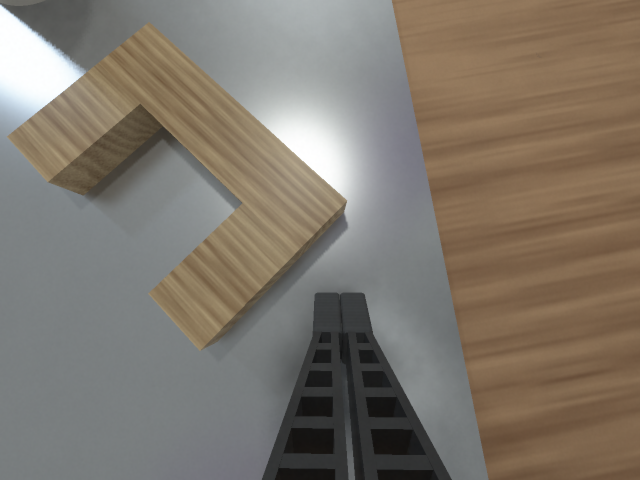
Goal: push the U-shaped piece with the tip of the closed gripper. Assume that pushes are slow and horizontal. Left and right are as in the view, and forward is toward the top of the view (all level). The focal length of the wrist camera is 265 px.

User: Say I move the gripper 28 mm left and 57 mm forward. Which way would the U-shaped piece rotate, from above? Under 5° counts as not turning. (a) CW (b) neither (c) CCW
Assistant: c
